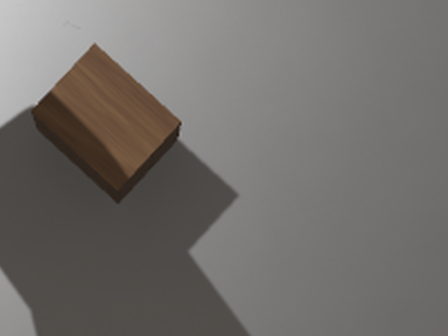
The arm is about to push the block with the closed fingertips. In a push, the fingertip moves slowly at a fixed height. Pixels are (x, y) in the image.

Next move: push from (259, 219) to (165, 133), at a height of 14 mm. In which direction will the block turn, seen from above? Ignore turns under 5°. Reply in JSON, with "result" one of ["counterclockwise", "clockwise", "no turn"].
{"result": "counterclockwise"}
